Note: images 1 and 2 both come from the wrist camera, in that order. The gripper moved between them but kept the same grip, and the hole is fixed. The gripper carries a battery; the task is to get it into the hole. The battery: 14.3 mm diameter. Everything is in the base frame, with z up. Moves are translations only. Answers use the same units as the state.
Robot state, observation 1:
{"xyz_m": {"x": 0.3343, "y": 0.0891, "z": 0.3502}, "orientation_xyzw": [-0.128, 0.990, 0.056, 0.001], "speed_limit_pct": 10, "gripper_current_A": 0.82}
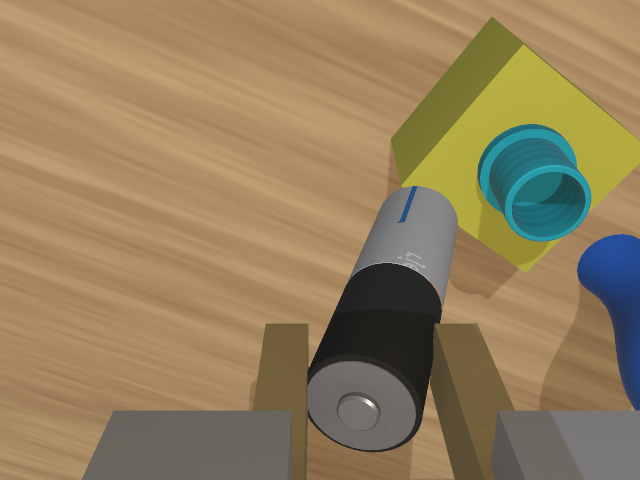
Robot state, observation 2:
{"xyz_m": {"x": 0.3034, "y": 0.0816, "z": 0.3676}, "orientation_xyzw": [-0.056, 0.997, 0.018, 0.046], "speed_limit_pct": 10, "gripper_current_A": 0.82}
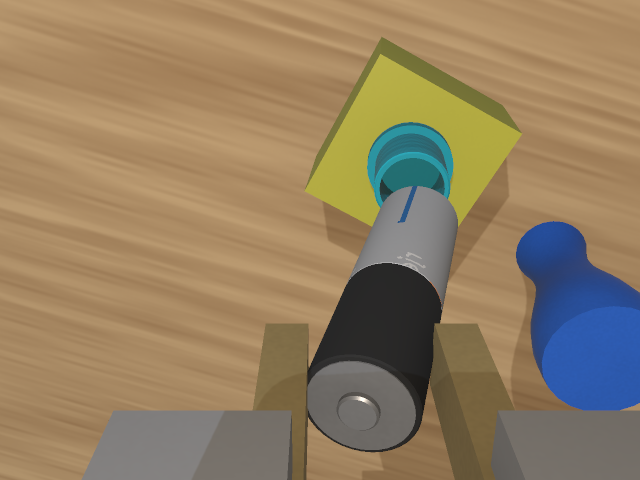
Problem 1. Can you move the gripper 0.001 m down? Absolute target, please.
{"x": 0.3034, "y": 0.0816, "z": 0.3666}

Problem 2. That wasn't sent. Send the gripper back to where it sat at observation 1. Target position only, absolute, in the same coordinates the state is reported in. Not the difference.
{"x": 0.3343, "y": 0.0891, "z": 0.3502}
